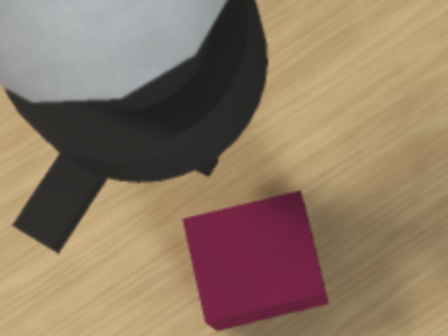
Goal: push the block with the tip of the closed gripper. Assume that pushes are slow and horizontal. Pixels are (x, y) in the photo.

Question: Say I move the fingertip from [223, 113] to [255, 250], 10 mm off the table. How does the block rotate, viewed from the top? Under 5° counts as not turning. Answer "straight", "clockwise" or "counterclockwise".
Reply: straight

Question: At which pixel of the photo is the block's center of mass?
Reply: [257, 262]
